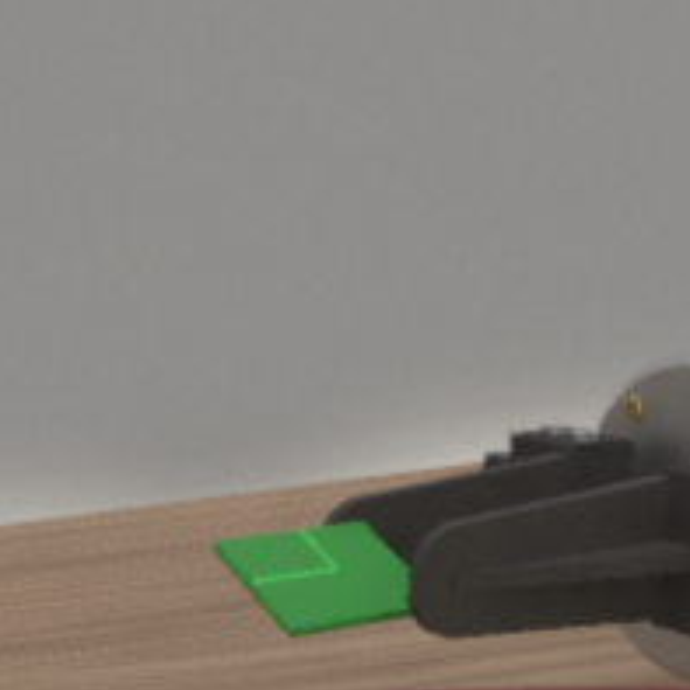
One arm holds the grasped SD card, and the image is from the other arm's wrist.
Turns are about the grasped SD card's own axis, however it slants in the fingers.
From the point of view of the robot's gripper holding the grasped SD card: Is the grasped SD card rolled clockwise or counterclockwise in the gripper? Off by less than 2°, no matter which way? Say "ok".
counterclockwise
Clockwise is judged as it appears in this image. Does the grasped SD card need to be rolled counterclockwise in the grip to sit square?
yes
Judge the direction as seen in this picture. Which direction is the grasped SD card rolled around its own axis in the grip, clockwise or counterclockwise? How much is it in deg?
25° clockwise
